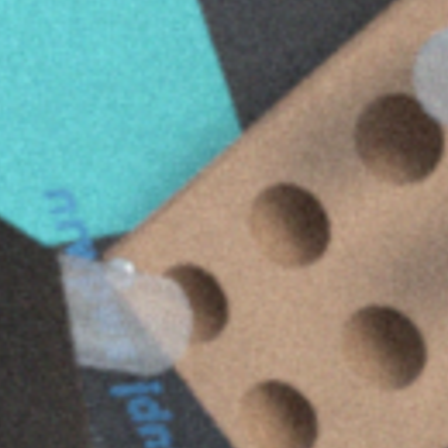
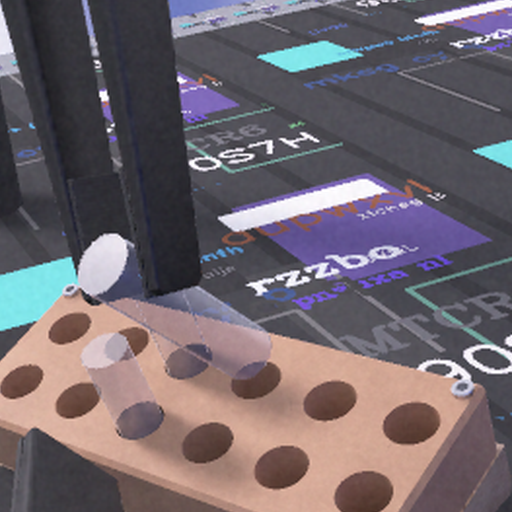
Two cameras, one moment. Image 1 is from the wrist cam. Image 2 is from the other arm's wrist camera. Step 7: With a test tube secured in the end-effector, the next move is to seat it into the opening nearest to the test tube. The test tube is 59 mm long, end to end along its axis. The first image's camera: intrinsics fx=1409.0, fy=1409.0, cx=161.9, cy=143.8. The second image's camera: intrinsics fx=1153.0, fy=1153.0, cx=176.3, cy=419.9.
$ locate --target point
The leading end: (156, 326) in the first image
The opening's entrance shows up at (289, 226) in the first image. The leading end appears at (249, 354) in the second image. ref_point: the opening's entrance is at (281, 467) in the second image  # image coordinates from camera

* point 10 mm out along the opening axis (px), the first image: (267, 241)
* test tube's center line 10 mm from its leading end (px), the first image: (117, 318)
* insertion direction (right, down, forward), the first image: [0.48, -0.23, 0.85]
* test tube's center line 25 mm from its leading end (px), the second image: (192, 319)
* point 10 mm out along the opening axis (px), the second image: (272, 445)
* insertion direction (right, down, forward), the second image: [0.32, 0.67, 0.67]
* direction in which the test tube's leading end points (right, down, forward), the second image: [0.63, 0.31, 0.71]
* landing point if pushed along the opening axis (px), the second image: (293, 468)
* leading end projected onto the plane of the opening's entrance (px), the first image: (278, 241)
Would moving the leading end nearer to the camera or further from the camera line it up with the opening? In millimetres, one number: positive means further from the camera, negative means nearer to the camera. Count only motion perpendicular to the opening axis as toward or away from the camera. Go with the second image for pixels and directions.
2.2
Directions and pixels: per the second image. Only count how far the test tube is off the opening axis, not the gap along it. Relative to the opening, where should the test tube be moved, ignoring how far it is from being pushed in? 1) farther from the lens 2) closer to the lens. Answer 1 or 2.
1
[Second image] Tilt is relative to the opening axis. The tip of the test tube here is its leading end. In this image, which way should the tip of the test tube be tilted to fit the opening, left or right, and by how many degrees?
Left, 24 degrees
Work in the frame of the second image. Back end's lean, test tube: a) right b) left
b
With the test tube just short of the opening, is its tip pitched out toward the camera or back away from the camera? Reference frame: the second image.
Back away from the camera
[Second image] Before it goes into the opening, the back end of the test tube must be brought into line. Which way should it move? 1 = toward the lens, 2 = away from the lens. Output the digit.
2
